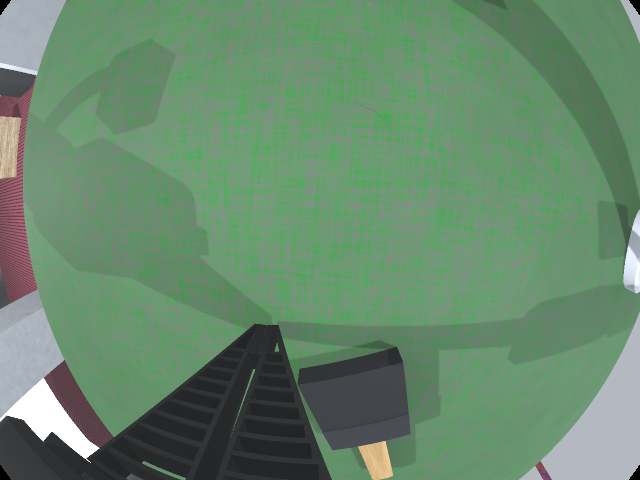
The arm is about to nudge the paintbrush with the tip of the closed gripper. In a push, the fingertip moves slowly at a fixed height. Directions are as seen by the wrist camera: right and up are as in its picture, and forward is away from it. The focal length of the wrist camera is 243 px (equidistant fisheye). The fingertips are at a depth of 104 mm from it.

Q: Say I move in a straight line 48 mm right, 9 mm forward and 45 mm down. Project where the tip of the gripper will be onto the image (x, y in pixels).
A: (363, 398)

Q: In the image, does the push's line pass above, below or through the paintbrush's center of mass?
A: Above it

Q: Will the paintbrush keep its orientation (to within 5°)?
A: No.

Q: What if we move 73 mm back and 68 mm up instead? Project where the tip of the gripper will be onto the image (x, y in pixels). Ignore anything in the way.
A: (178, 90)

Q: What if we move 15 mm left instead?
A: (237, 330)

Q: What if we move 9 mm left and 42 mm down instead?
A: (255, 403)
